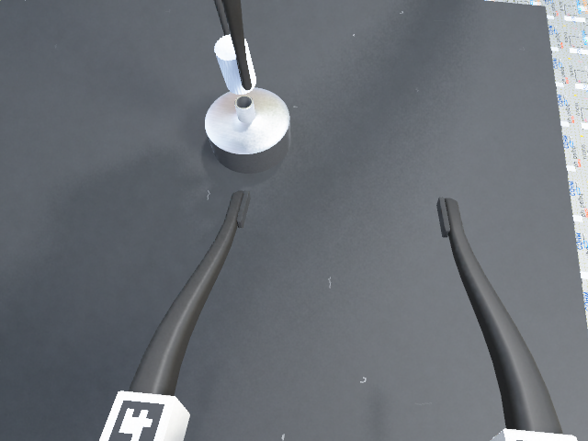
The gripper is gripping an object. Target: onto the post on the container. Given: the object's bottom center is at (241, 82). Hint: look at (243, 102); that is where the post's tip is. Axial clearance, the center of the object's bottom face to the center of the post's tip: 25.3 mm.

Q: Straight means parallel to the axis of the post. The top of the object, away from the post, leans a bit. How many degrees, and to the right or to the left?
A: 4° to the left
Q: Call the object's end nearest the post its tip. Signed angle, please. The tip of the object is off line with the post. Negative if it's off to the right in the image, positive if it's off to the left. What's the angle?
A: -4°
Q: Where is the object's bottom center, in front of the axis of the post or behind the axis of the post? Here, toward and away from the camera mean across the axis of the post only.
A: in front
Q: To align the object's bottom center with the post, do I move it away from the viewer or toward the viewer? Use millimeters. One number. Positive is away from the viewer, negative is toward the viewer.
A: 8
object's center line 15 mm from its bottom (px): (236, 65)
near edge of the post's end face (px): (245, 109)
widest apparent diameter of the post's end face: 19 px
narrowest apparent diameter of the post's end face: 14 px
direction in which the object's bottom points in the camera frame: [0.08, 0.35, 0.93]
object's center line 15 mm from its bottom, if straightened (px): (237, 63)
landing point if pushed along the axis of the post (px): (246, 110)
